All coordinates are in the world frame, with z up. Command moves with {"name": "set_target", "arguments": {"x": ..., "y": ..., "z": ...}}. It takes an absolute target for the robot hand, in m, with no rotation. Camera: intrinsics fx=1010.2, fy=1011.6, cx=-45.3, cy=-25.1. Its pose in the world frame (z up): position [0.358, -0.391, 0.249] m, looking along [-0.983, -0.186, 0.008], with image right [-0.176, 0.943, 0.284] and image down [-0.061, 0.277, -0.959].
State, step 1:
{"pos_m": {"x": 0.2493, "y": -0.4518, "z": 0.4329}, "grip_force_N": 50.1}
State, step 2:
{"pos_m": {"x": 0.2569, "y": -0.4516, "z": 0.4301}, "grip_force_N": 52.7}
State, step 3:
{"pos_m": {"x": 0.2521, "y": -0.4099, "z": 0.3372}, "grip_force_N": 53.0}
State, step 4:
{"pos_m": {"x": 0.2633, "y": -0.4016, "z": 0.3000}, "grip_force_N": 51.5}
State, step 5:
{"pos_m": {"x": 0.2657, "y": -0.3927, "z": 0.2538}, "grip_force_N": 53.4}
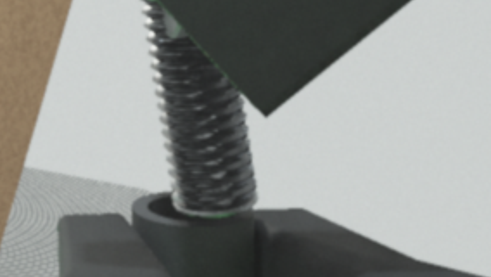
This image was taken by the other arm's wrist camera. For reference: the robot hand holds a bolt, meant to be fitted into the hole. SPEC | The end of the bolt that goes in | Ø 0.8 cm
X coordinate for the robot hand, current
0.2657

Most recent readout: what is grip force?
53.4 N

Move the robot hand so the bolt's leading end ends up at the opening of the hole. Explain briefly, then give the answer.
Now at {"x": 0.2657, "y": -0.3927, "z": 0.2538}
Move by {"x": -0.0034, "y": -0.0016, "z": -0.0016}
x: 0.2657 - 0.0034 = 0.2623
y: -0.3927 - 0.0016 = -0.3943
z: 0.2538 - 0.0016 = 0.2522
So: {"name": "set_target", "arguments": {"x": 0.2623, "y": -0.3943, "z": 0.2522}}

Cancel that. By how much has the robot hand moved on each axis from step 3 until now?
{"x": 0.0136, "y": 0.0172, "z": -0.0834}
